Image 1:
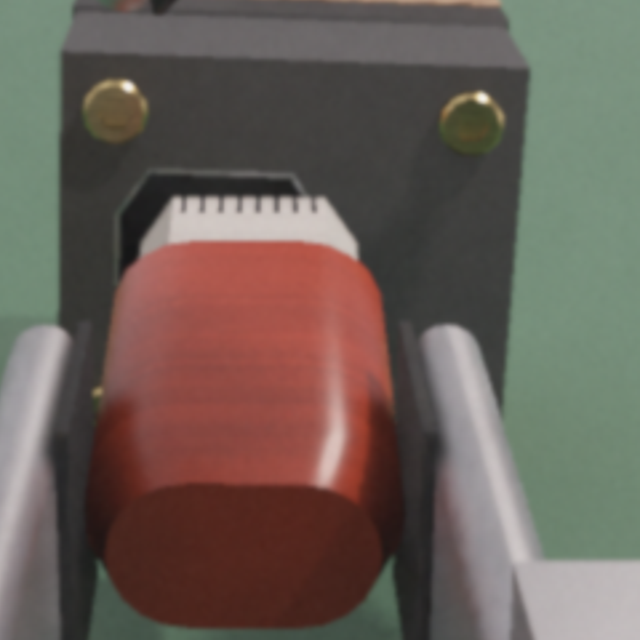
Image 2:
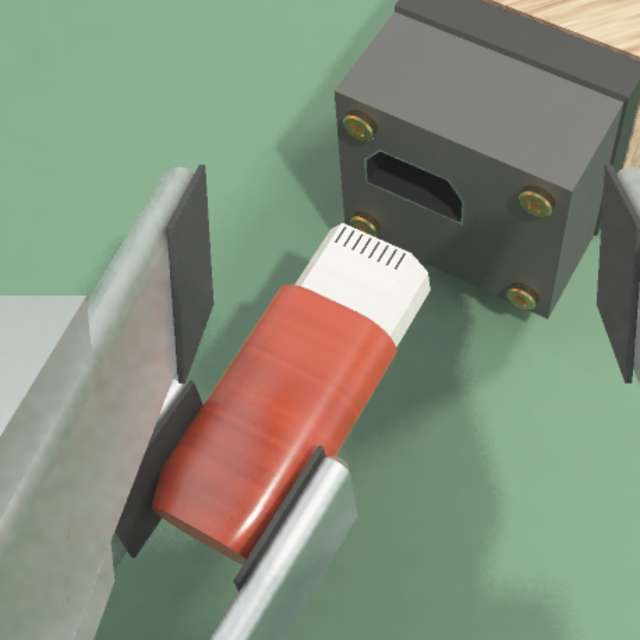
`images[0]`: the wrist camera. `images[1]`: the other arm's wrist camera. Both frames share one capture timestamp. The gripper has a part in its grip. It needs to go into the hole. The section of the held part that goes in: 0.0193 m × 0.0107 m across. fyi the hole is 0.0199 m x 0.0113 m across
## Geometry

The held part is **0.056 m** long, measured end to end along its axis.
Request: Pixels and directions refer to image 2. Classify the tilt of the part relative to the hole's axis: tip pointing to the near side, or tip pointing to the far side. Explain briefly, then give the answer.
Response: If it were straight, the part would be seen about 62° from end-on
It's seen about 68° from end-on
Its back end leans 68 - 62 = 6° to the far side, so its tip points to the near side
Answer: near side

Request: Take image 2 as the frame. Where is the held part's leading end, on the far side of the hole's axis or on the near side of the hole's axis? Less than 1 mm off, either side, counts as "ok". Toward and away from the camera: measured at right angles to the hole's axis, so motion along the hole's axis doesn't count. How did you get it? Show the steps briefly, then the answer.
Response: Image 2: tip at (379, 252), hole at (413, 184)
Image 1: tip at (248, 252), hole at (218, 230)
Let g be the gap along the axis, d the offset away from image 2's camera, and s the offset to the right in image 2
s ≈ 1.8 mm
In image 2 it looks 13.1 mm out along the axis: 0.85 g + 0.52 d = 13.1
In image 1 it looks 1.9 mm out along the axis: 0.27 g + 0.91 d + 0.3 s = 1.9
Solving: g = 17.7 mm, d = -3.8 mm
Answer: near side
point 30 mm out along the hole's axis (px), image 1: (214, 323)
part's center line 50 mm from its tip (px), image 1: (244, 517)
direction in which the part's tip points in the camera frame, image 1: [0.01, -0.44, 0.90]
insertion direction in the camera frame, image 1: [0.00, -0.35, 0.94]
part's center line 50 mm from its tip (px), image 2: (222, 505)
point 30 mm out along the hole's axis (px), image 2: (329, 309)
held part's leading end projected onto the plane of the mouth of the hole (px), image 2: (427, 180)
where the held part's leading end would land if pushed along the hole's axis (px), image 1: (248, 203)

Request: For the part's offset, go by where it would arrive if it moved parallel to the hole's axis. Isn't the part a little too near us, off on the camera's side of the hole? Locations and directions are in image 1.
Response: Yes

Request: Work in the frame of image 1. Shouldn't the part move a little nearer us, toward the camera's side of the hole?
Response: No
